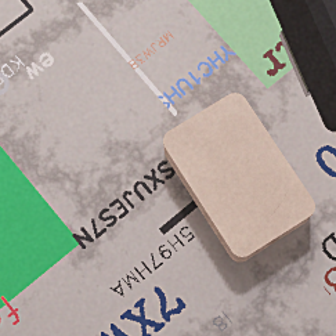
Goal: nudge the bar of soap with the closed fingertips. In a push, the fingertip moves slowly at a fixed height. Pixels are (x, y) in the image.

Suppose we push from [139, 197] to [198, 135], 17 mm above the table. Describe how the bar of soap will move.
It slides, and turns clockwise by about 35° (seen from above).
